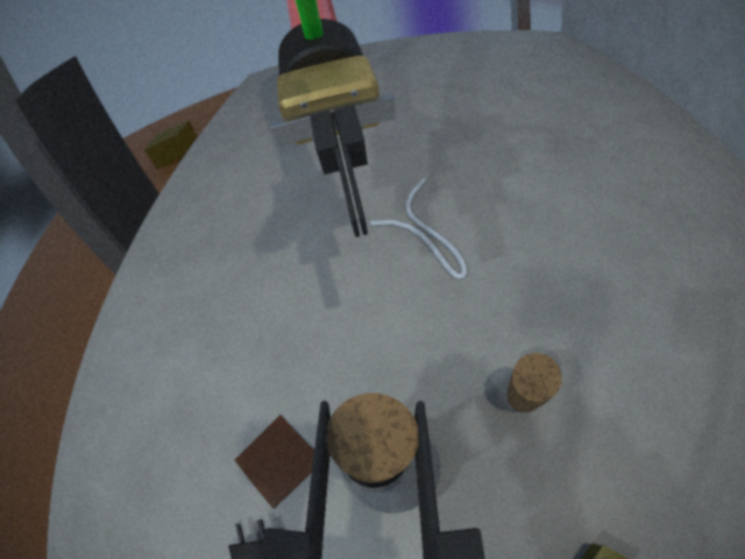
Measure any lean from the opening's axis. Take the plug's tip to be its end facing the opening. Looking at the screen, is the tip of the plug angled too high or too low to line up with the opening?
Too low

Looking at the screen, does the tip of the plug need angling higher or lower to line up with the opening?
Higher

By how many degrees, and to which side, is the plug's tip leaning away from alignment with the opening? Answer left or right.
11 degrees, left
